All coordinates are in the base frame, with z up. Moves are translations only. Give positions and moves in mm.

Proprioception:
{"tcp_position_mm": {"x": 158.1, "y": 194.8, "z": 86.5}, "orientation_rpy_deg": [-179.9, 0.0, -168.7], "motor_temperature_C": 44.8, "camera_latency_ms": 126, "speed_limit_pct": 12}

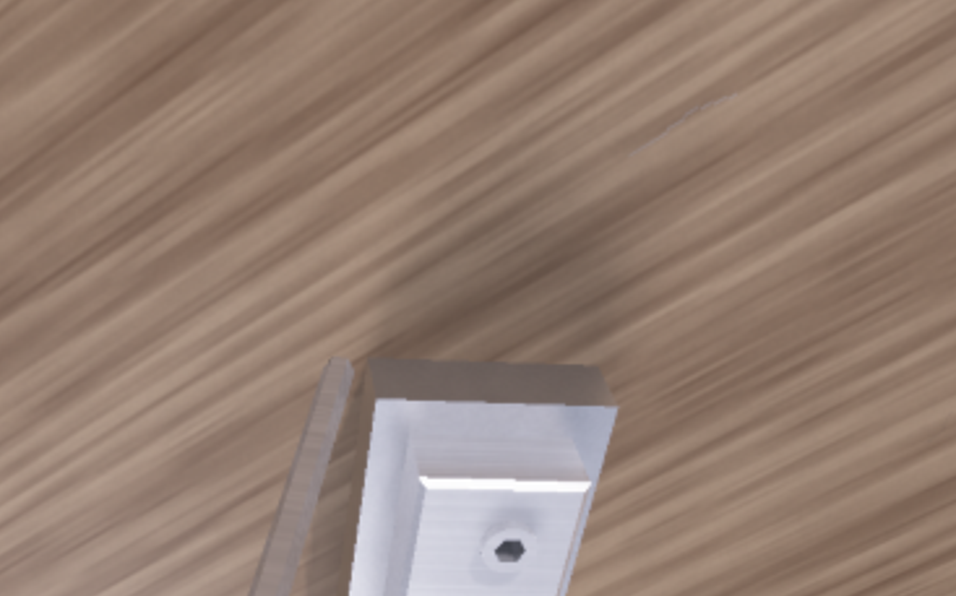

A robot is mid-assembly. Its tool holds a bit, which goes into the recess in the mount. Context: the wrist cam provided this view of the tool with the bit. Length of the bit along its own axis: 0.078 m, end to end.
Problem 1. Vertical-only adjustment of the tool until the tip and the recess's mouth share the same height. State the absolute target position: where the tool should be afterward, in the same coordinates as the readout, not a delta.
{"x": 158.1, "y": 194.8, "z": 79.2}
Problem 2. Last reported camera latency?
126 ms
